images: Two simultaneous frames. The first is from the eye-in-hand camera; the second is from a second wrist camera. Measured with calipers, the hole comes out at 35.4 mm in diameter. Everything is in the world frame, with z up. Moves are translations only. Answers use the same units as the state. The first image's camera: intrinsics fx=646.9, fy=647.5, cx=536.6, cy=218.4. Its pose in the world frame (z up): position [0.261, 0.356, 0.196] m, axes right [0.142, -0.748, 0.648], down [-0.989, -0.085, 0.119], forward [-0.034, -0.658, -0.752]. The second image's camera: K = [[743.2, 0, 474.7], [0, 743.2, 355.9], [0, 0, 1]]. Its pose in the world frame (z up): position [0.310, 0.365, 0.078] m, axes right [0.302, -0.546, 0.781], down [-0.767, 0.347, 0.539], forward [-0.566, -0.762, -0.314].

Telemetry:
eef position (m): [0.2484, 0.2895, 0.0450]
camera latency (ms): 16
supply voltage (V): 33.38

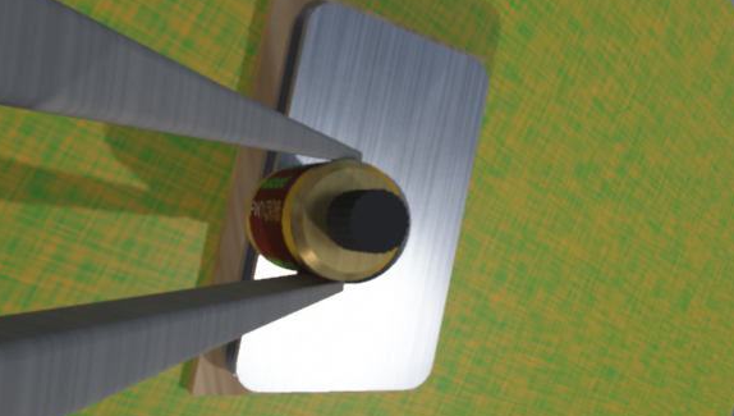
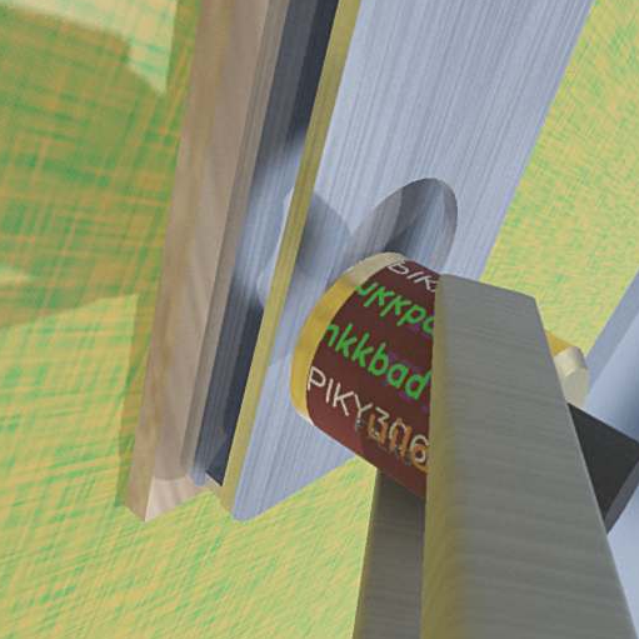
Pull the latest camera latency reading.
16 ms

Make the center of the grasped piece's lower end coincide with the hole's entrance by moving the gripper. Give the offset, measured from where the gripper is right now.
[-0.0014, -0.0213, -0.0091]
